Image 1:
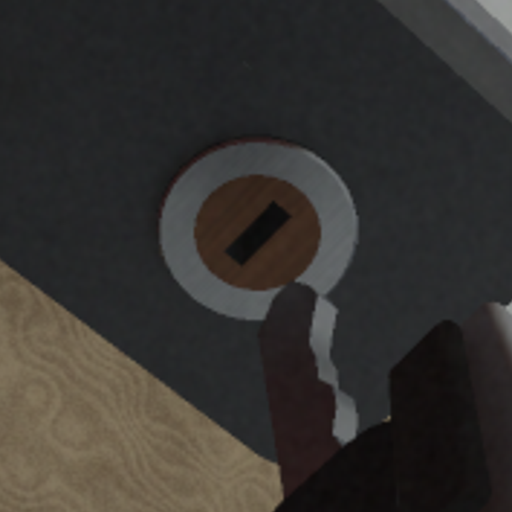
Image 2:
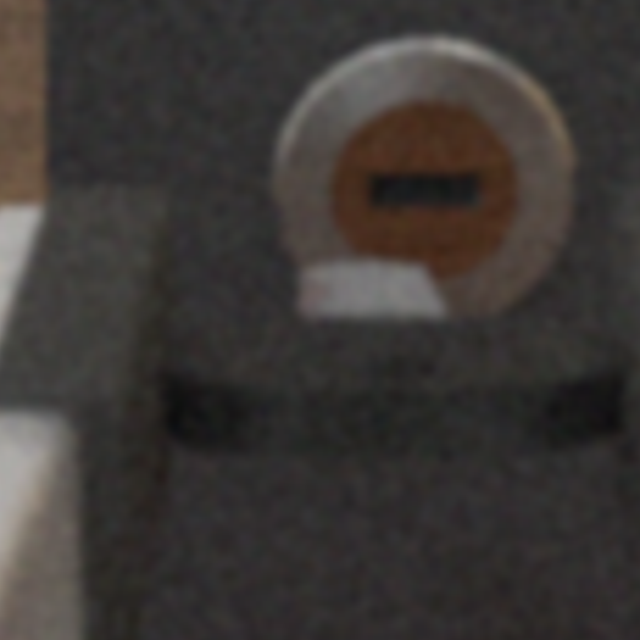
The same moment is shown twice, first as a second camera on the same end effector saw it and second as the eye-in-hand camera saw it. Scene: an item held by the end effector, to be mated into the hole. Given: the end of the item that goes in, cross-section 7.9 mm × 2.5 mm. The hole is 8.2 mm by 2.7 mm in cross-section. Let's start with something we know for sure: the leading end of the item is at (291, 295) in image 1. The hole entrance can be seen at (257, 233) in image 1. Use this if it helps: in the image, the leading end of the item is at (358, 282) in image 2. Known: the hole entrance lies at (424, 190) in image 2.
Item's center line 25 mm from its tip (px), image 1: (326, 470)
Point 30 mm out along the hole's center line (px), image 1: (255, 370)
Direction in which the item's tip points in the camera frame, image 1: [-0.14, -0.53, 0.83]
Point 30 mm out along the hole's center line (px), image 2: (438, 321)
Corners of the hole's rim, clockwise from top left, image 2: (368, 173), (480, 172), (480, 208), (368, 209)
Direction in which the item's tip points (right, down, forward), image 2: [-0.07, 0.06, 1.00]
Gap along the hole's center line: 22.0 mm
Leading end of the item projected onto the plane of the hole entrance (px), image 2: (356, 190)
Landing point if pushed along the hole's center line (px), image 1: (288, 203)
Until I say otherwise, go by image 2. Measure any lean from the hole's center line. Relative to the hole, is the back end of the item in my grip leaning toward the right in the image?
Yes
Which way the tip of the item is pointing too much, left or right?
It points too much to the left.
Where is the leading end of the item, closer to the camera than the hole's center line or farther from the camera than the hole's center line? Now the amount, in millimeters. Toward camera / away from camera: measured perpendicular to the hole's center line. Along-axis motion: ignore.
Closer, 0.4 mm
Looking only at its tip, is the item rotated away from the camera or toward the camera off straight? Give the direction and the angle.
Away from the camera, 9.6°
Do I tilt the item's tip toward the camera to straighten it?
Yes.
